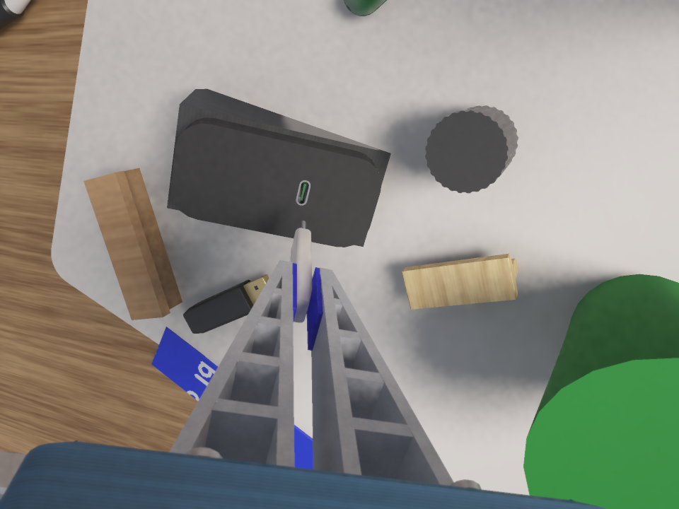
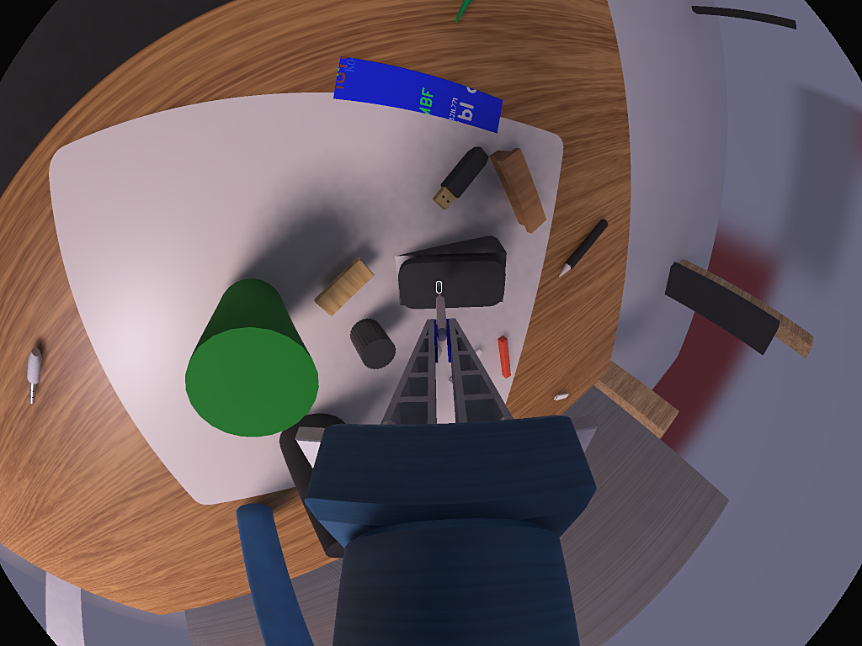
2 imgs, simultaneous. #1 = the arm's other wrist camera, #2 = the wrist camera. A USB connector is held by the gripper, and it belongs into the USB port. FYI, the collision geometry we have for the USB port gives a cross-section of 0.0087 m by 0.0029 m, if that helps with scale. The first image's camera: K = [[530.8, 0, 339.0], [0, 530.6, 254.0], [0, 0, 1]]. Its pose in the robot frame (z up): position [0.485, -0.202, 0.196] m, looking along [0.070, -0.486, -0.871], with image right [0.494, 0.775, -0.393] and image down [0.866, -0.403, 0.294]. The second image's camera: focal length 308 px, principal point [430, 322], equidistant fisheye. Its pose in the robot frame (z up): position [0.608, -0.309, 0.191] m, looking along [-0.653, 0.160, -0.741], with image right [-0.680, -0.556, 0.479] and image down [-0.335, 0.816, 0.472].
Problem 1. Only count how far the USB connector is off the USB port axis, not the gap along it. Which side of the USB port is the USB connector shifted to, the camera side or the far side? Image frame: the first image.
The far side, 4.4 mm.
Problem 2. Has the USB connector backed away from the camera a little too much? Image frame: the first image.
Yes
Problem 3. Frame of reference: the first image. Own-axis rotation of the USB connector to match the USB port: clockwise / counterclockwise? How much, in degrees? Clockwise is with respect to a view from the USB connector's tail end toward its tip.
0 degrees
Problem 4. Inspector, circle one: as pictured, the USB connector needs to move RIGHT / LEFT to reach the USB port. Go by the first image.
Right
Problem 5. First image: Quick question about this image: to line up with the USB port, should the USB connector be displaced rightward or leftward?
It should be displaced rightward.
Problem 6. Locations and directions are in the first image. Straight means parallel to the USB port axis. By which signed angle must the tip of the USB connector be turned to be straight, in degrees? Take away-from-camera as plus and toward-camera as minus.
+5°
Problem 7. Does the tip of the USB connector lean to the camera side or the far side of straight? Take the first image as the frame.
It leans to the camera side, by 5°.
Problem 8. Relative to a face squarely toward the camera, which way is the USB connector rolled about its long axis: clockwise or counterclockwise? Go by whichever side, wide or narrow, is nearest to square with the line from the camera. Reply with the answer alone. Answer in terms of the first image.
clockwise
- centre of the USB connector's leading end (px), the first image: [301, 231]
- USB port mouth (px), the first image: [303, 192]
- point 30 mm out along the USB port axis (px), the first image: [304, 224]
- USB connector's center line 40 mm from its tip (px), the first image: [300, 303]
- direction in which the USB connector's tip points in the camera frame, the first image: [-0.06, -0.52, 0.85]
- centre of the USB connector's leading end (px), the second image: [440, 299]
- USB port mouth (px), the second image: [438, 287]
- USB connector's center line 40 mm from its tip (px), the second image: [441, 331]
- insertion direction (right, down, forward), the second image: [0.00, -0.56, 0.83]
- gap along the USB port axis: 25.3 mm
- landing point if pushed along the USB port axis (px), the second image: [439, 281]
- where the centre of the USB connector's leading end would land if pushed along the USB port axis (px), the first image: [300, 204]
